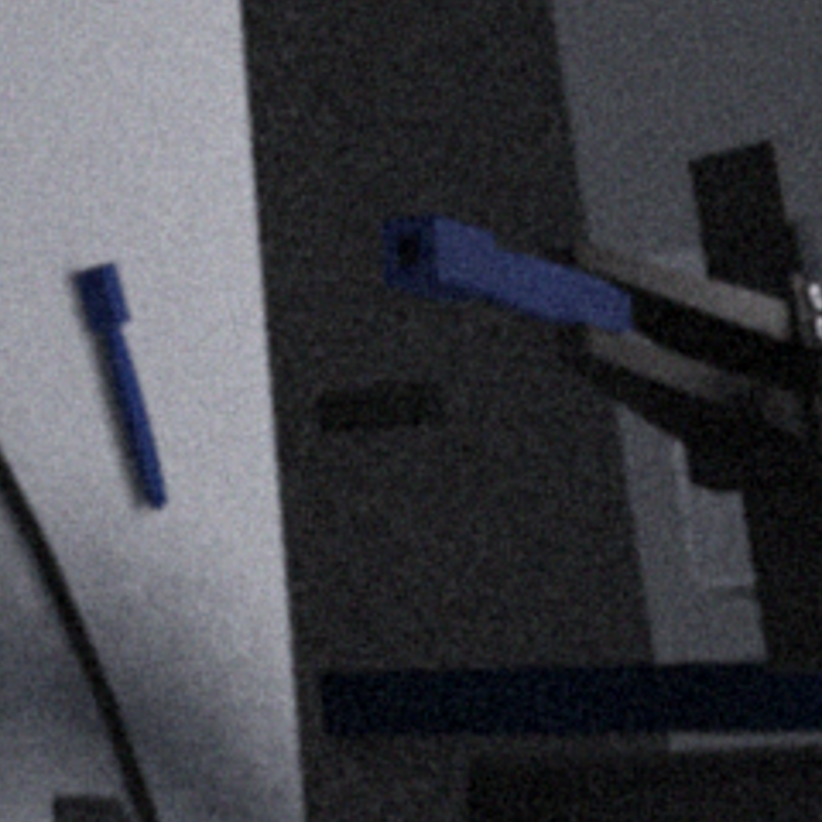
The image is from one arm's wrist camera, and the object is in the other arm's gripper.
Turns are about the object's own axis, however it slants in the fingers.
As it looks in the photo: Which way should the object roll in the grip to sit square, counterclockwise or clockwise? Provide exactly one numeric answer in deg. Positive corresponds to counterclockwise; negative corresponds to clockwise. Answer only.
6
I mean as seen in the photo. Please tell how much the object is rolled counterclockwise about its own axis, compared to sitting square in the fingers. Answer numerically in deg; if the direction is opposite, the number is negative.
-6
